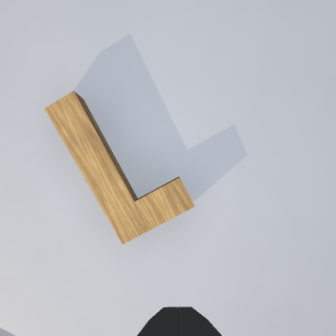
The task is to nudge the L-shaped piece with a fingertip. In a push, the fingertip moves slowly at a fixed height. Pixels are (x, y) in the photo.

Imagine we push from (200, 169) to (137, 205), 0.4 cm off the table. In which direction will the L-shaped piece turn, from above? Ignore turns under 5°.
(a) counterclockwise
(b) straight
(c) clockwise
c

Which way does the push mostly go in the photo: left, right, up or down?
left
